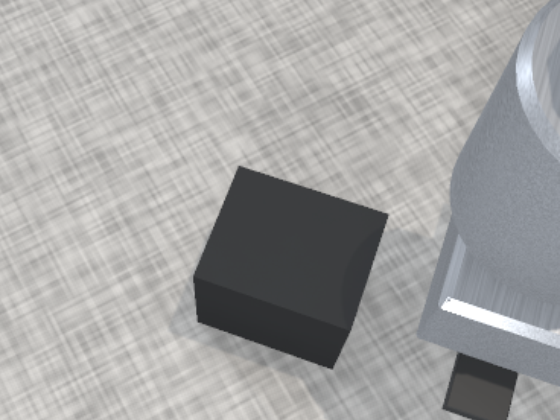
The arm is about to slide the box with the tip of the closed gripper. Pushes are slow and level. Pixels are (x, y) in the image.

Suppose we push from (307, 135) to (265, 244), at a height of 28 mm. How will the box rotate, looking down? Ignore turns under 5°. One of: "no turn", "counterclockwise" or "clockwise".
counterclockwise
